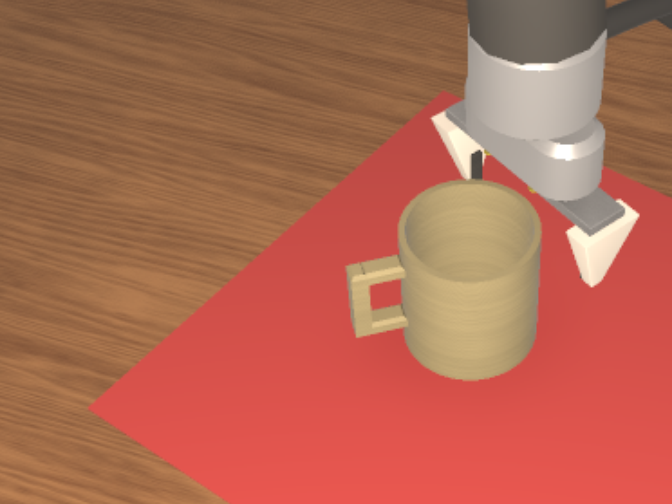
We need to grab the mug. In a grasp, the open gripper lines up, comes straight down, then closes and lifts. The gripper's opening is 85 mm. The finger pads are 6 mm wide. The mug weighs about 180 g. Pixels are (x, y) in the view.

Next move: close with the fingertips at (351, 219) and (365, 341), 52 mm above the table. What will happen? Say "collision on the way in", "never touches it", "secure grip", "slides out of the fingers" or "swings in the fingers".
secure grip
